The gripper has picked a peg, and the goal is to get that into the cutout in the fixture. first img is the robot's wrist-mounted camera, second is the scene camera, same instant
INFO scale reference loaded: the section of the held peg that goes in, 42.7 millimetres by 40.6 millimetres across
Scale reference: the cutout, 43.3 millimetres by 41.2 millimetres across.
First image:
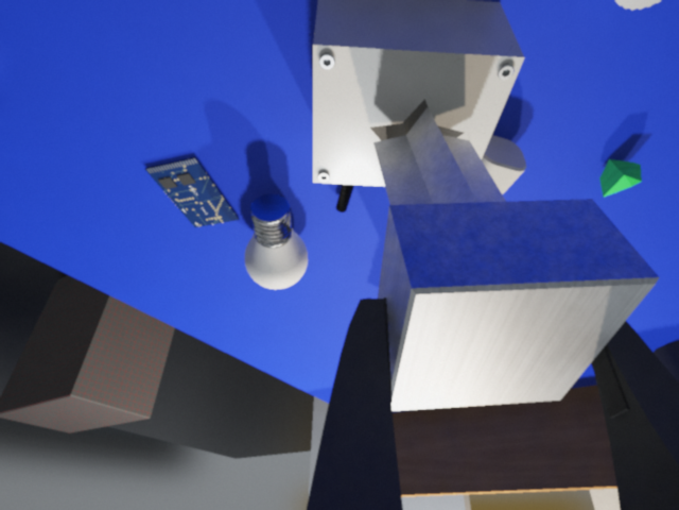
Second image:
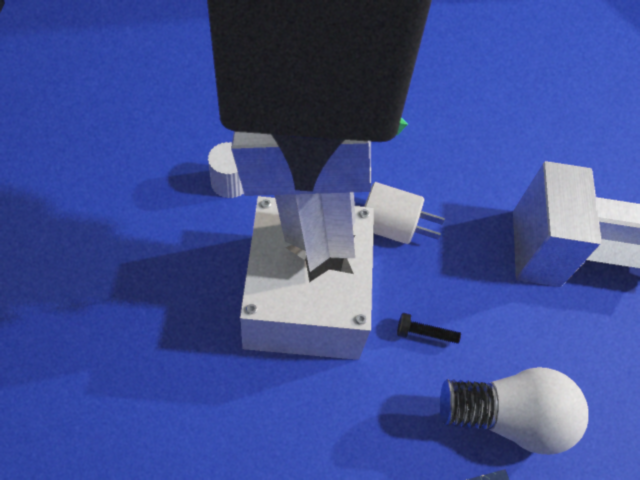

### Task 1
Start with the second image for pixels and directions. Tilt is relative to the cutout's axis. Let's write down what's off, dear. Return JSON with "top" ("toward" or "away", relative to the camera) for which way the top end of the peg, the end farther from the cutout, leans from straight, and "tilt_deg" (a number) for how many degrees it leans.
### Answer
{"top": "away", "tilt_deg": 4}
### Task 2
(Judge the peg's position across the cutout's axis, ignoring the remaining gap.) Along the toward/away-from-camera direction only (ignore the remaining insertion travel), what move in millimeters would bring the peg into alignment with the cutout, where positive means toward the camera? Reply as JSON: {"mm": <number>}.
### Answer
{"mm": 1.2}
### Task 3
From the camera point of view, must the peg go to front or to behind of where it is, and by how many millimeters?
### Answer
To front, 1.2 mm
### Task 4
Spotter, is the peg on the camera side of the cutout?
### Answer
No
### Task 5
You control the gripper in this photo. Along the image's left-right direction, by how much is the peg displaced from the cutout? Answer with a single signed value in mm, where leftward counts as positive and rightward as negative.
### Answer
+1.1 mm
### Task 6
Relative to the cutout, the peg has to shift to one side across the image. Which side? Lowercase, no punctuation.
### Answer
right
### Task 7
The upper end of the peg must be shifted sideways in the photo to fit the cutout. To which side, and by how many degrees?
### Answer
Right, 11°
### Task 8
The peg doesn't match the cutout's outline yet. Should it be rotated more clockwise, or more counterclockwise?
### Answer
It should be rotated more clockwise.
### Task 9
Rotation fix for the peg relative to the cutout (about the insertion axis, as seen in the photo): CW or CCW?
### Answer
CW
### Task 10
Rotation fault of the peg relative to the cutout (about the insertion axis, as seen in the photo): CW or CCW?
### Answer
CCW
